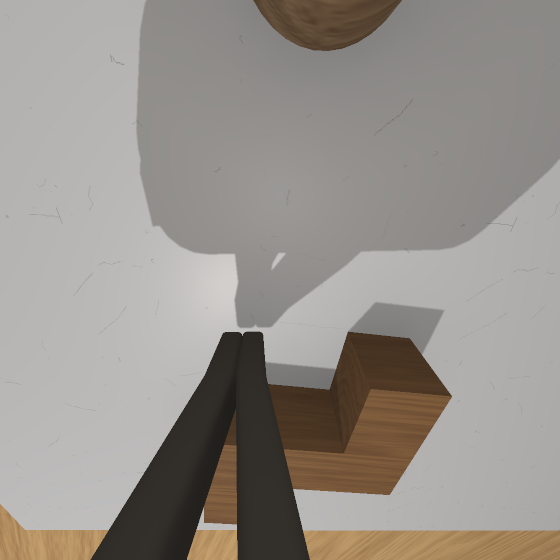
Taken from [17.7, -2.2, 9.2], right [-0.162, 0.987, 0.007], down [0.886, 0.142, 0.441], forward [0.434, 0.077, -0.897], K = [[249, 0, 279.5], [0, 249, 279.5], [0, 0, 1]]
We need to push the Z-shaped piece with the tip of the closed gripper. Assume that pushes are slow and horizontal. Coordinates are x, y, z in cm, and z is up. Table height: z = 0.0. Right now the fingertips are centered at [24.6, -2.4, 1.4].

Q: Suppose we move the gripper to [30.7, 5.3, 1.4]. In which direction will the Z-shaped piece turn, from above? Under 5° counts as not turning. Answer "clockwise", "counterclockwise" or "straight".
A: clockwise

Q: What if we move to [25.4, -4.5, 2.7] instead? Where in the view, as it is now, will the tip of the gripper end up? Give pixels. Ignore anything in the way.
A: [179, 380]

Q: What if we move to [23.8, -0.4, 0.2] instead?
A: [295, 318]
